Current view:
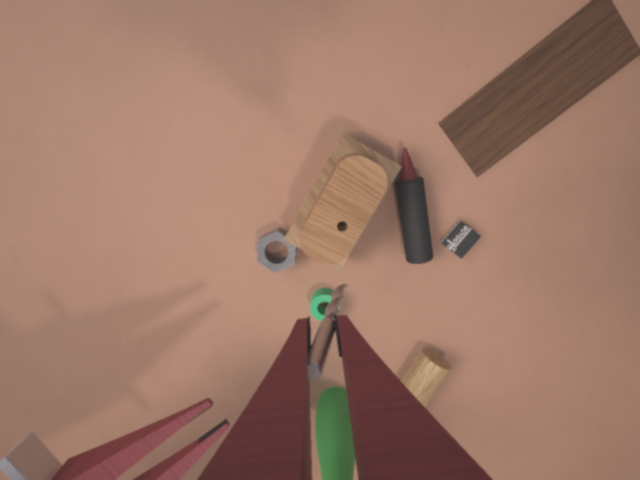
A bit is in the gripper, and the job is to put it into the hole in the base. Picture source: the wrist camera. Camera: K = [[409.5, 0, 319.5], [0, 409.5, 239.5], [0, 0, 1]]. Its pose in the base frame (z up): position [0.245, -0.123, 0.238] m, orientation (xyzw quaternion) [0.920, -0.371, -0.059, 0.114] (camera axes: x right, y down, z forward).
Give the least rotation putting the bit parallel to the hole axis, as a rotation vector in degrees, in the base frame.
[6, 6, 0]
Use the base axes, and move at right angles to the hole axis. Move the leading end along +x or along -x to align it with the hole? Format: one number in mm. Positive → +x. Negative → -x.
+4.3
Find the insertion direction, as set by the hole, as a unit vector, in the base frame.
[0.00, 0.00, -1.00]
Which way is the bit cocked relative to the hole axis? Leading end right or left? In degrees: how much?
Right, 9°
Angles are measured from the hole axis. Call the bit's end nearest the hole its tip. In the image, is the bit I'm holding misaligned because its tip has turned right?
Yes
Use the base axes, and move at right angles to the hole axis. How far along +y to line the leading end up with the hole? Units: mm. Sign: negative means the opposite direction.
+0.8
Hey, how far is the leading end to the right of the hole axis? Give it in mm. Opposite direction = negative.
-2.6
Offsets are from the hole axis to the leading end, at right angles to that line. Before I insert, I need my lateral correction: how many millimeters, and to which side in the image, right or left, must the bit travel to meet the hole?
2.6 mm, right
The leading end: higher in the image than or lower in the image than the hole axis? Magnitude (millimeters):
Lower, 3.6 mm
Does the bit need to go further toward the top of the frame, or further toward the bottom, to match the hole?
Further toward the top
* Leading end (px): (341, 287)
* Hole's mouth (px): (342, 226)
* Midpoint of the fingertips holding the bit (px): (322, 321)
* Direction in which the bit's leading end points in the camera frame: [0.18, -0.24, 0.95]
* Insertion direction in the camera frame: [0.02, -0.25, 0.97]
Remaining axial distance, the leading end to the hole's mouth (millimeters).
Unclear when looking along the axis: roughly 78 to 102 mm. A look from the side would help.
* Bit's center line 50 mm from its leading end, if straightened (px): (347, 360)
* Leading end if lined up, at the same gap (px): (348, 277)
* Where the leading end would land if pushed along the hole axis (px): (337, 232)
